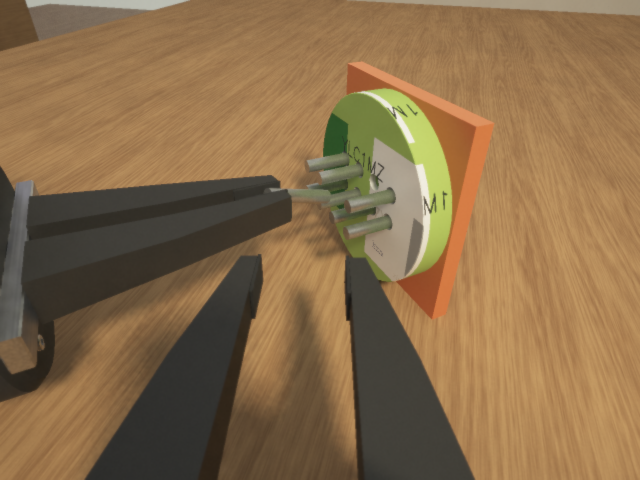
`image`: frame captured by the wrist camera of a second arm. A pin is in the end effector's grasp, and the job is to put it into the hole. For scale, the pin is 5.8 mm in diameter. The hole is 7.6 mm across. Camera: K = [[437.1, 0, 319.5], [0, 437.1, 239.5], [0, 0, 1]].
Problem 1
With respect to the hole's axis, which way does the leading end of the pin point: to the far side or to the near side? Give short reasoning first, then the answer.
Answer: If it were straight, the pin would be seen about 67° from end-on
It's seen about 47° from end-on
Its tail end leans 67 - 47 = 20° to the near side, so its leading end points to the far side
=> far side
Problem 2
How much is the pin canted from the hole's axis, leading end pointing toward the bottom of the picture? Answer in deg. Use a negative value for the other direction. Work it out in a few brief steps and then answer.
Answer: Leading end at (326, 196)
10 mm back along its center line: (308, 196)
If it were straight, that would be at (304, 201)
The difference has a component of 4.5 px toward the top of the picture
At about 2.44 px/mm, that's 4.5 / 2.44 = 1.8 mm
Its tail end leans asin(1.8 / 10) = 10° that way, so its leading end points toward the bottom of the picture
=> 10
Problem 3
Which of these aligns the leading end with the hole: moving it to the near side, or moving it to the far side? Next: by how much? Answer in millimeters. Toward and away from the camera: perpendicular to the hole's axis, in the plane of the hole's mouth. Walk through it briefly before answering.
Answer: Leading end at (326, 196), hole at (374, 182)
Gap along the axis ≈ 24.2 mm
Pushed straight in, it lands at (374, 185)
Its miss has a component of 0.2 px to the near side
Scale that way ≈ 1.13 px/mm
Offset = 0.2 / 1.13 = 0.2 mm
=> 0.2 mm to the far side
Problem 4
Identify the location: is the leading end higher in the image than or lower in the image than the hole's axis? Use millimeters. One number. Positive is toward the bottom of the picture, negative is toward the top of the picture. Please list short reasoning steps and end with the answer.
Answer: Leading end at (326, 196), hole at (374, 182)
Gap along the axis ≈ 24.2 mm
Pushed straight in, it lands at (374, 185)
Its miss has a component of 2.9 px toward the bottom of the picture
Scale that way ≈ 2.26 px/mm
Offset = 2.9 / 2.26 = 1.3 mm
=> 1.3
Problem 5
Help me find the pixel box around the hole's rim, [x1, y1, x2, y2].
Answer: [369, 173, 378, 190]
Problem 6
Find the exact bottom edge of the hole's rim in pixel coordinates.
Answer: (376, 190)
